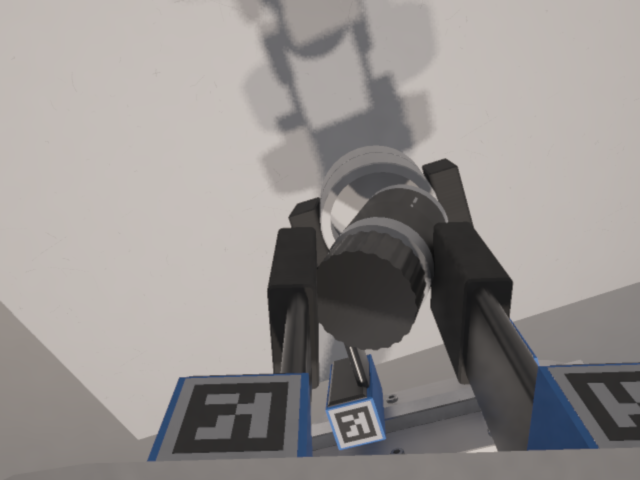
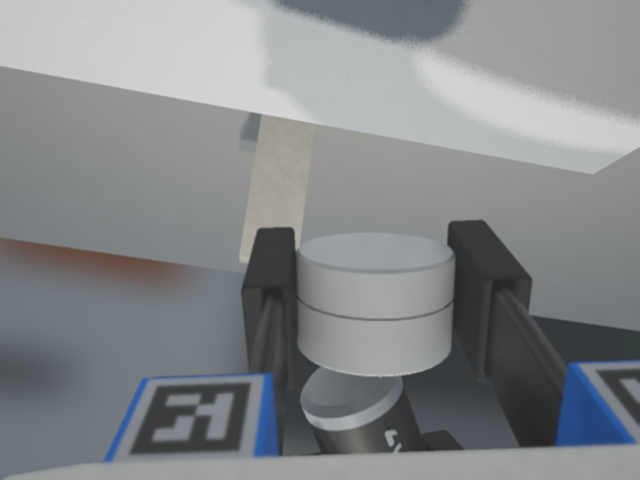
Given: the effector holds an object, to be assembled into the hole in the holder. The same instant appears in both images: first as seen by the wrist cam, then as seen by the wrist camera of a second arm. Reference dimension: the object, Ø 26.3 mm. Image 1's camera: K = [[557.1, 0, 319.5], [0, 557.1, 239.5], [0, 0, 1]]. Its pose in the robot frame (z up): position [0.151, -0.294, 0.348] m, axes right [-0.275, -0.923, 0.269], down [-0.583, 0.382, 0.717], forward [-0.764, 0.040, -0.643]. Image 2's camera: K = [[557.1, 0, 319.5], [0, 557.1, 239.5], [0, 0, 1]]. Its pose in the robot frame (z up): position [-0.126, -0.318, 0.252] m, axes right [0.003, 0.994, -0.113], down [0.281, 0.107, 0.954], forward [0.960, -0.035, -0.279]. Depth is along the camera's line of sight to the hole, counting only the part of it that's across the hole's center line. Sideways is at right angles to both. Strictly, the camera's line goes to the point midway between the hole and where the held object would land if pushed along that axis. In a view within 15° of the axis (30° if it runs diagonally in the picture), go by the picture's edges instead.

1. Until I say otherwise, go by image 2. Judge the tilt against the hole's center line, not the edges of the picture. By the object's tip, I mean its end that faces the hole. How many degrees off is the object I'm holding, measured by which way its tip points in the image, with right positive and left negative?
-18°
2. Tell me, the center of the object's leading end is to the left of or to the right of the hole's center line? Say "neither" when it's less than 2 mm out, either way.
left
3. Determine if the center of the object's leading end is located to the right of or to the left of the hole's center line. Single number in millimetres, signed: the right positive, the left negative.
-7
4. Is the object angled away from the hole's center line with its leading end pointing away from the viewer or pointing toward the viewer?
toward
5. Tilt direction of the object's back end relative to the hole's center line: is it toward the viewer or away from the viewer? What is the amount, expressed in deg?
7° away
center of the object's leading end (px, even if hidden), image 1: [405, 225]
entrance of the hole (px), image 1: [380, 220]
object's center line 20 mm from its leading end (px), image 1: [390, 251]
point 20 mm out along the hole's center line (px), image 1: [387, 245]
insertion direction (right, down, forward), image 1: [0.00, -0.37, 0.93]
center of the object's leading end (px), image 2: [346, 377]
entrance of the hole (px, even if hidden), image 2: [373, 341]
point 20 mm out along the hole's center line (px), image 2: [371, 414]
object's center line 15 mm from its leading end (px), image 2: [364, 424]
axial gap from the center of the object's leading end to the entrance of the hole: 10 mm
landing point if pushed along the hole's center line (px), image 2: [346, 341]
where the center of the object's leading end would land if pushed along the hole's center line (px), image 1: [400, 214]
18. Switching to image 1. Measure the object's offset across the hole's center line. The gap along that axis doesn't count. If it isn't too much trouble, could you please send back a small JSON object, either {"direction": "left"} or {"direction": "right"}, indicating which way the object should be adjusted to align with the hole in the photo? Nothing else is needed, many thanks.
{"direction": "left"}
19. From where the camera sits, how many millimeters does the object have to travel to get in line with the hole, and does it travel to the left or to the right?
7 mm, to the left
